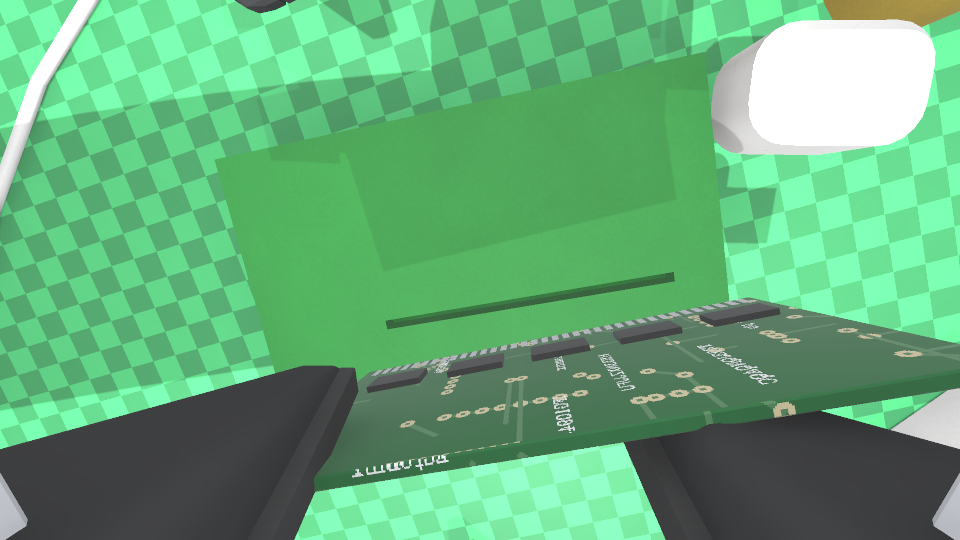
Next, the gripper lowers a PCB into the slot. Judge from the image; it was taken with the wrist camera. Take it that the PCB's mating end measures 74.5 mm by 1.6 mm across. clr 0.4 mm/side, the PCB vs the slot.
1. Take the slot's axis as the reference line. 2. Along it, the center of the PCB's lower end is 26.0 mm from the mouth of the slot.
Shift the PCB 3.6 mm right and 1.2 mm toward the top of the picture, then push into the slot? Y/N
No. That move goes the wrong way. Tilt the PCB's rear end 2.6° right and 6.4° toward the bottom of the picture, pivoting on its leading end. Roll it 2.6° clockwise, as seen from its rear end. Shift the PCB 3.6 mm left and 1.2 mm toward the top of the picture. Then push it straight in.
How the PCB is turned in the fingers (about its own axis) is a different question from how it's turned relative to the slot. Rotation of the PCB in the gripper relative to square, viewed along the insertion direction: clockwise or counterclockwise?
Counterclockwise
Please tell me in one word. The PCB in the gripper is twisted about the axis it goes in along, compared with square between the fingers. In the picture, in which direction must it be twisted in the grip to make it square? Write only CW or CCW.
CW
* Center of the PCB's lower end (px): (548, 340)
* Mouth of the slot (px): (525, 301)
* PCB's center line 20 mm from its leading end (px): (556, 371)
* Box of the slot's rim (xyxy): [388, 272, 671, 328]
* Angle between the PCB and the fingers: 19.6°
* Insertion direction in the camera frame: [0.07, -0.17, 0.98]
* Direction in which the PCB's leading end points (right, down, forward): [0.11, -0.05, 0.99]
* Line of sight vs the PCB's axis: 13.3°
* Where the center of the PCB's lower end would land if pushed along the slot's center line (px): (538, 306)
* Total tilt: 6.9°
